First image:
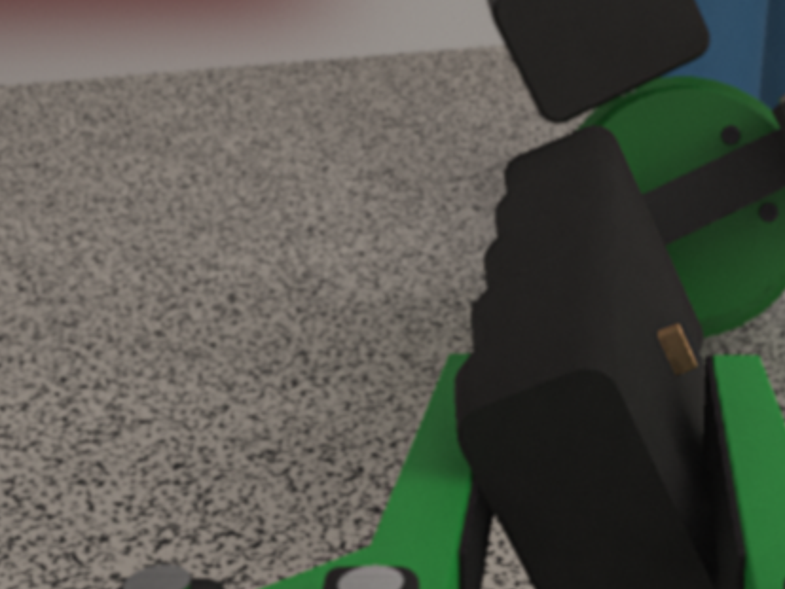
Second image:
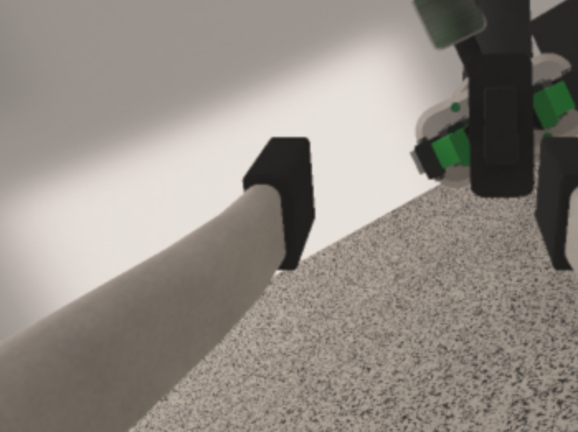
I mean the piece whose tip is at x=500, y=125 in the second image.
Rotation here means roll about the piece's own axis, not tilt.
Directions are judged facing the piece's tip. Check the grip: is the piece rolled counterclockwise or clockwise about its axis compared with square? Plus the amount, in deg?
Clockwise, 24°
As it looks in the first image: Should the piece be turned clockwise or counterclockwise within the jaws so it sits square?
Clockwise
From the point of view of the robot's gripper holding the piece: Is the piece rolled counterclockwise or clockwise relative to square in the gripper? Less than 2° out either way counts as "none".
Counterclockwise
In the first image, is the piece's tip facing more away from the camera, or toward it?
Away
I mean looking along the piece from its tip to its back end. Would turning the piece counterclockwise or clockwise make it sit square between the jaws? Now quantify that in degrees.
Counterclockwise, 24°
